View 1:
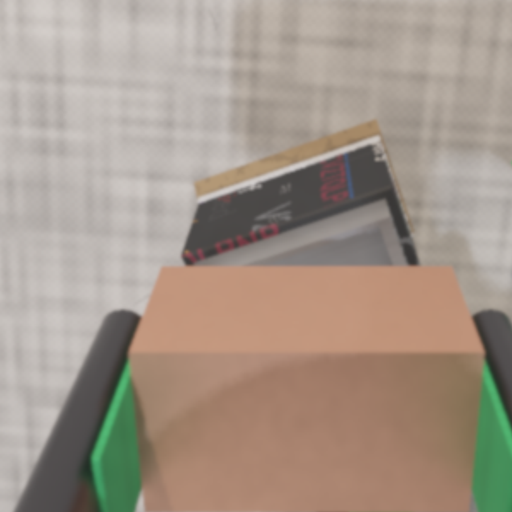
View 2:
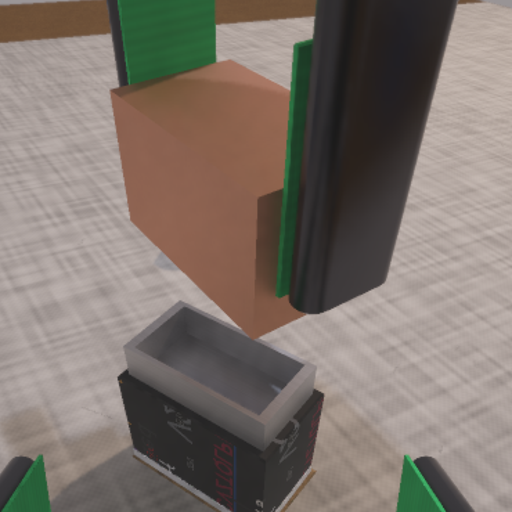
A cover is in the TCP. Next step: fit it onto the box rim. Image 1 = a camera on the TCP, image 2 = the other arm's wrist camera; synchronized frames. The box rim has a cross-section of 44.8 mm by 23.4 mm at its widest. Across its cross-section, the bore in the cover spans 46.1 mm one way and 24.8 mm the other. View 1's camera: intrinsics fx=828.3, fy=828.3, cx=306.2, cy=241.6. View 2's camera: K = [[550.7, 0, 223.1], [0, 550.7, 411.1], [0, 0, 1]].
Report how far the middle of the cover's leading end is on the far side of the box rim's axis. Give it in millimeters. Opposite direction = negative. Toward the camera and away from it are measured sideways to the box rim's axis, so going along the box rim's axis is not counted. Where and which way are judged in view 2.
3.5

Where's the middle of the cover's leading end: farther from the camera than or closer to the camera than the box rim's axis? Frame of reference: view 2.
Farther
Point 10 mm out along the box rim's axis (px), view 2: (217, 326)
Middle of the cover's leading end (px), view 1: (306, 338)

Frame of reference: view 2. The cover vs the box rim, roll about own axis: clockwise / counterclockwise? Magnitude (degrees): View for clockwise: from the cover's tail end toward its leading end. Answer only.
20° clockwise

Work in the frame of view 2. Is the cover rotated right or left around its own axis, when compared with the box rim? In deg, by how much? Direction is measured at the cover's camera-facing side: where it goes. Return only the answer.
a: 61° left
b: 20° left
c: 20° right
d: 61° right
b
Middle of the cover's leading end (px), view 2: (240, 252)
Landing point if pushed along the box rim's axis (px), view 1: (306, 270)
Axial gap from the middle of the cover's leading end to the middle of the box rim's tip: 28.3 mm

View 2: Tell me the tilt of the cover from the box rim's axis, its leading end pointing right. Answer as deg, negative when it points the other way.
0
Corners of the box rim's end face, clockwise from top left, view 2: (123, 346), (180, 299), (317, 366), (265, 424)
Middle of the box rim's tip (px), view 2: (218, 355)
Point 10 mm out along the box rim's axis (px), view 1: (306, 320)
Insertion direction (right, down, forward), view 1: [0.00, -0.40, 0.92]
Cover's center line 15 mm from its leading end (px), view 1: (306, 384)

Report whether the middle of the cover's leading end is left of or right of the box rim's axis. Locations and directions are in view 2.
Right
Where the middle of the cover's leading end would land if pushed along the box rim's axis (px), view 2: (239, 346)
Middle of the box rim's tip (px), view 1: (306, 297)
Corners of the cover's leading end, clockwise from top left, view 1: (161, 265), (451, 265), (440, 405), (172, 405)
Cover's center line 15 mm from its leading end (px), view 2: (240, 188)
